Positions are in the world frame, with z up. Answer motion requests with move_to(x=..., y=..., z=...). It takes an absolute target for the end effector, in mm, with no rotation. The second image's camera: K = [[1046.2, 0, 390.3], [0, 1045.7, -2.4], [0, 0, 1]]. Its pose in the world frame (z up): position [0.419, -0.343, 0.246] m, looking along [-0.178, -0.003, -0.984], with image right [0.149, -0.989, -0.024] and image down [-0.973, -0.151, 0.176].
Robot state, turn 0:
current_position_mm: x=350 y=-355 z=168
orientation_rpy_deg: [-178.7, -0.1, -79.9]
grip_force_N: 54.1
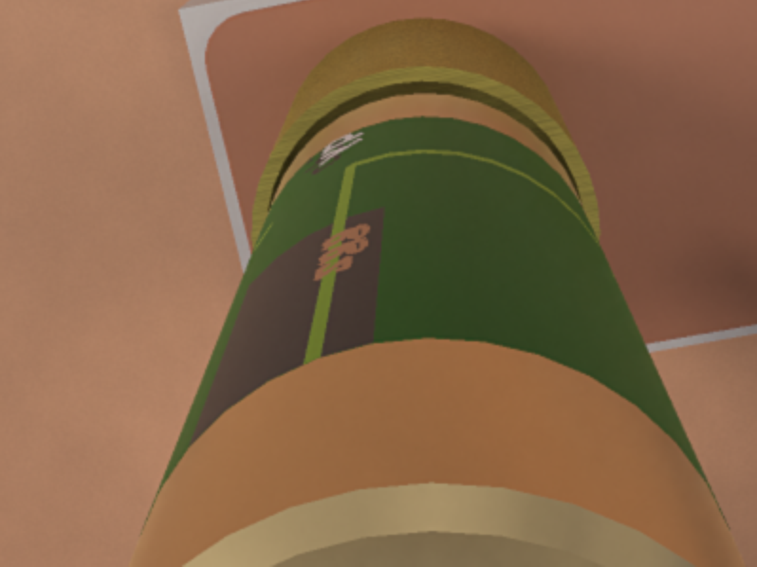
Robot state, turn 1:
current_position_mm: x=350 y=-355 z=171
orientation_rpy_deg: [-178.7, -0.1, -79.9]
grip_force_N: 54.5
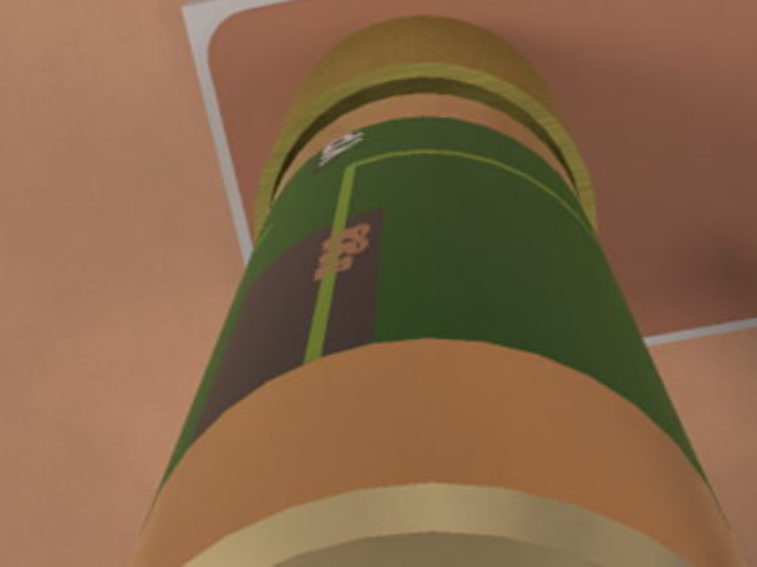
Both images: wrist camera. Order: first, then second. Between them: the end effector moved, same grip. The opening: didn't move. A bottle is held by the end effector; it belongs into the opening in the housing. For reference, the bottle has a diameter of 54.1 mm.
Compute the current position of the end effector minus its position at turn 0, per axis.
x=0 y=0 z=3
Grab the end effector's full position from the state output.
x=350 y=-355 z=171
